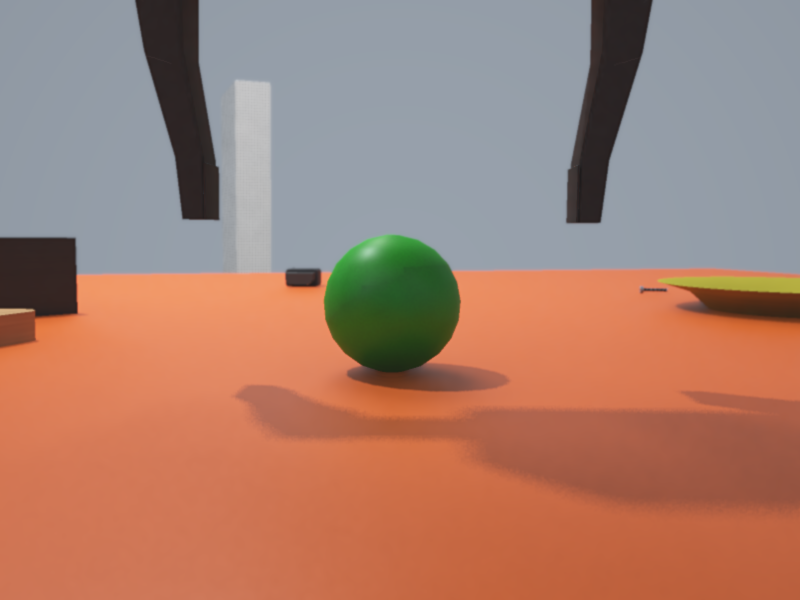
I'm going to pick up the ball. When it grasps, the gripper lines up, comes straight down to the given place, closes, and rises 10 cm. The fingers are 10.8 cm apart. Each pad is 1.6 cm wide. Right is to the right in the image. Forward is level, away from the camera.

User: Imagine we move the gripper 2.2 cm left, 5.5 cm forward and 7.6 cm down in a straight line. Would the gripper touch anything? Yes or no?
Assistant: Yes
